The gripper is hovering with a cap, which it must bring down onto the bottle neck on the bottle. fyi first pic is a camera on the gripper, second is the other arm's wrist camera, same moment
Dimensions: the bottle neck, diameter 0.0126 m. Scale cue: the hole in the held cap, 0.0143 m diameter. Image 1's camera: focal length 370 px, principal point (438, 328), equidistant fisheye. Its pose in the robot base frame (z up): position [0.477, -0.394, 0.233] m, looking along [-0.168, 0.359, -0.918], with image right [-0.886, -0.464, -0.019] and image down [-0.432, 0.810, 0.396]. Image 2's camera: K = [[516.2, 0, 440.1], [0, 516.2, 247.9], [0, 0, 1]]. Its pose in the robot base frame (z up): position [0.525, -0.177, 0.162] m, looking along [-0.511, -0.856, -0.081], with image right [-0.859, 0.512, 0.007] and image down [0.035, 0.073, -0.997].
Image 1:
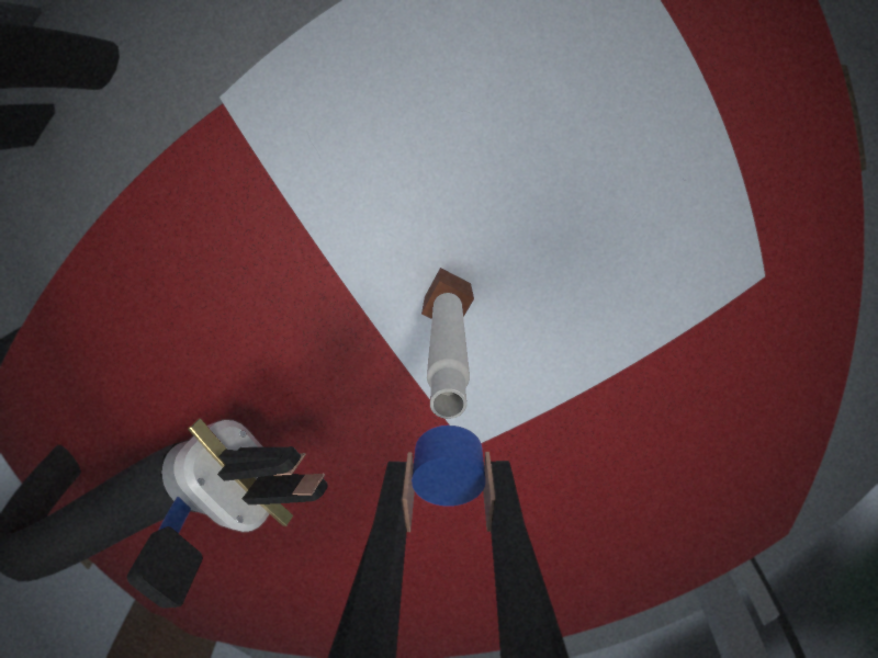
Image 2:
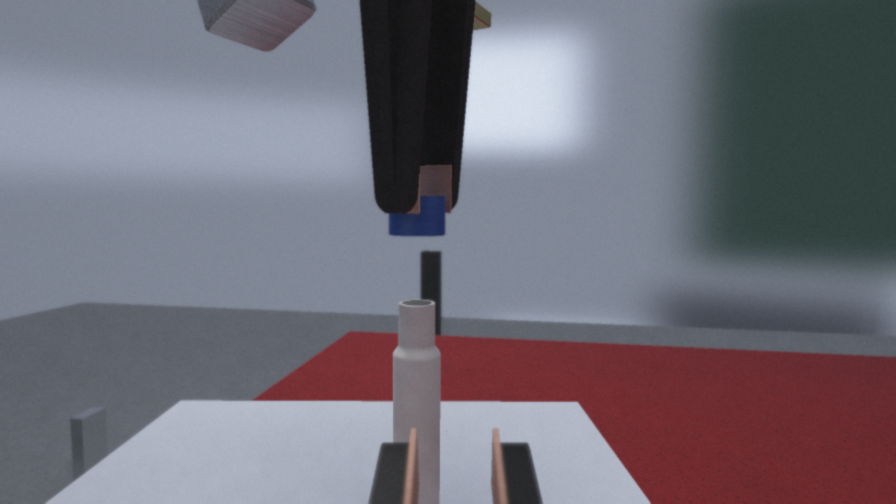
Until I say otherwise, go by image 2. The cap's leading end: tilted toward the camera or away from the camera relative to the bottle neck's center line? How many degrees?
0°
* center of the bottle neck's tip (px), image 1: (448, 404)
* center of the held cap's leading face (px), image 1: (448, 450)
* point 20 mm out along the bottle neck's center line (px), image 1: (448, 443)
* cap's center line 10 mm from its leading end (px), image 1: (448, 475)
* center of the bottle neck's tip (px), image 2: (416, 302)
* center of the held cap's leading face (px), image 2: (417, 235)
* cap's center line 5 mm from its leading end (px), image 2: (417, 220)
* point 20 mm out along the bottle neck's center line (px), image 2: (417, 244)
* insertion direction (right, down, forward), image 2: [-0.01, 1.00, 0.08]
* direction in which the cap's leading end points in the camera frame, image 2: [-0.01, 1.00, 0.08]
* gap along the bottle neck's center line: 23.2 mm
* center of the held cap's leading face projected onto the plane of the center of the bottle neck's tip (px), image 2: (416, 302)
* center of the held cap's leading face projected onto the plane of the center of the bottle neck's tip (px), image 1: (448, 404)
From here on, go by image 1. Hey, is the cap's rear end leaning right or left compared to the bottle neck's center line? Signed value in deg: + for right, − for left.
0
